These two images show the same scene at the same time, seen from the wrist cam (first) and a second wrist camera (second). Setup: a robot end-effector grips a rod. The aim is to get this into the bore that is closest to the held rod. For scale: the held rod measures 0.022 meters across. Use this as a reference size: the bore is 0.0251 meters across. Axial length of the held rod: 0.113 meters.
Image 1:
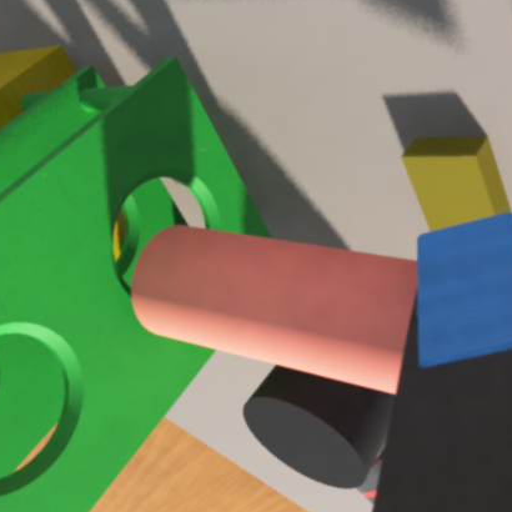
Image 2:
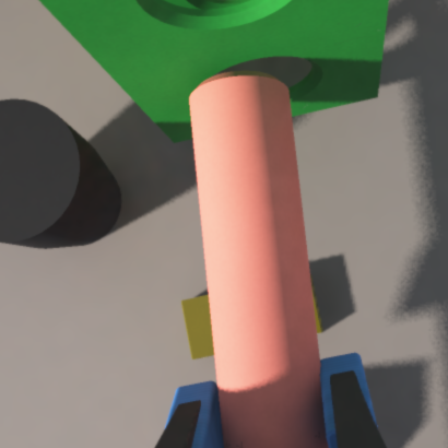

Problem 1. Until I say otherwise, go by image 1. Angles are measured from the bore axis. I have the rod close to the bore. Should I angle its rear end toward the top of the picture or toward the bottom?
Top

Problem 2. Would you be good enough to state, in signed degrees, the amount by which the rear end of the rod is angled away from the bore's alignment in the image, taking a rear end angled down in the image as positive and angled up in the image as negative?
+3°

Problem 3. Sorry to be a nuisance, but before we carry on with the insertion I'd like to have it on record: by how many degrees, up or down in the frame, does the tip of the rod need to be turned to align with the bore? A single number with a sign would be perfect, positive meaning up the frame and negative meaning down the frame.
-3°

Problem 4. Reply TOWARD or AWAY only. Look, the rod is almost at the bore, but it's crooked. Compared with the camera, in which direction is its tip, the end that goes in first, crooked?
TOWARD

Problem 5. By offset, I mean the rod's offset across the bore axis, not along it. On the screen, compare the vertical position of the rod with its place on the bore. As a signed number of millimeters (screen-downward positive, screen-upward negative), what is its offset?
+7.9 mm

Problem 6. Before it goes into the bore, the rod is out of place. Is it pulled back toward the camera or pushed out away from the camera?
Pulled back
